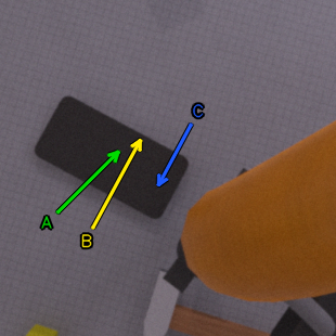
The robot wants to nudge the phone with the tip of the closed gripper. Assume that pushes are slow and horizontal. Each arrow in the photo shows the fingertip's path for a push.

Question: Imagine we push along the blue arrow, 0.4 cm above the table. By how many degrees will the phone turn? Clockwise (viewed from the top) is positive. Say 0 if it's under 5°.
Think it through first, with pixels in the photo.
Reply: The push goes from (191, 124) to (158, 184).
In the photo, it goes mostly down.
The center of mass is at (111, 157).
The push's line passes right of the center of mass.
Pushing down, right of the center of mass, turns it clockwise.
Answer: 24
